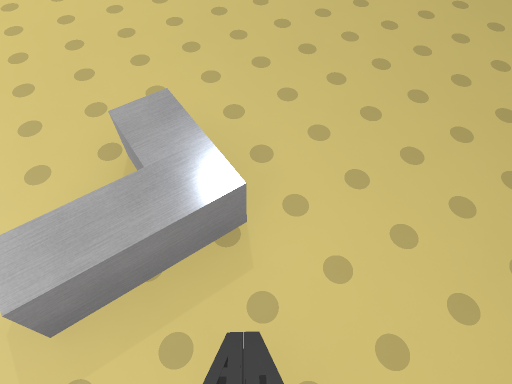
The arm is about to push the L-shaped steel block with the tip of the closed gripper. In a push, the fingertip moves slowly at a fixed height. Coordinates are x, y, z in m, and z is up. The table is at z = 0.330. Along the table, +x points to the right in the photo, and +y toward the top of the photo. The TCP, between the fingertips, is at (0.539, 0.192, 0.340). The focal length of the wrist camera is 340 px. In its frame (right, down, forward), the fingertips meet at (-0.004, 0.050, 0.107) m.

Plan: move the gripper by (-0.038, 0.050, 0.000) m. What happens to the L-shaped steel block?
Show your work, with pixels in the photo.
The push goes from (243, 352) to (151, 213).
In the photo, it goes mostly up.
The center of mass is at (144, 202). Projected to the push's height, it's at (146, 207).
The push's line passes through the center of mass.
Pushing up, through the center of mass, slides it with almost no turn.
Answer: It slides along with almost no turn.

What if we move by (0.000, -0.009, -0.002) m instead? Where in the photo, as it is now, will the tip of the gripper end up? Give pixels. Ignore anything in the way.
(243, 383)

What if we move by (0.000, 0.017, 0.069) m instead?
(239, 174)

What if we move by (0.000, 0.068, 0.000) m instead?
(246, 179)

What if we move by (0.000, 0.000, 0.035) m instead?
(241, 324)
